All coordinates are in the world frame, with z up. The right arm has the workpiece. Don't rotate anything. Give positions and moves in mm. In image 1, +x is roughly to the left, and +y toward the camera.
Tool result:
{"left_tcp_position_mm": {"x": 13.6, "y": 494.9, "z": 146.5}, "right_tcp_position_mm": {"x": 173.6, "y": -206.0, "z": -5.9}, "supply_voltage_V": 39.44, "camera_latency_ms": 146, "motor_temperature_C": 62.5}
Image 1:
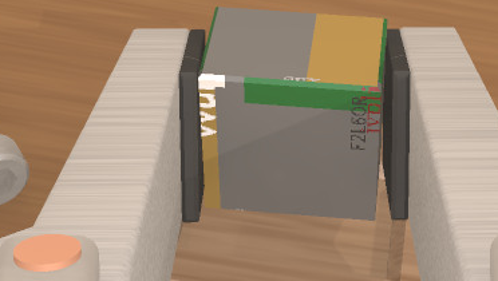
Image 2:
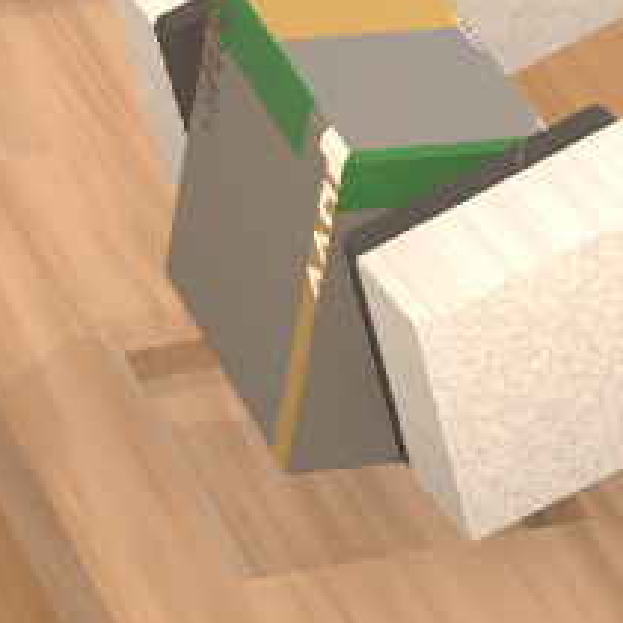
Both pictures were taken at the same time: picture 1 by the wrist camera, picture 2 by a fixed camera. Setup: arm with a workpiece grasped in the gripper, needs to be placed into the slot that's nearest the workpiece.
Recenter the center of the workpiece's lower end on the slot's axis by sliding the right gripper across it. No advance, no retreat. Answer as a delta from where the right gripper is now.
{"x": 0.2, "y": 0.6, "z": 0.0}
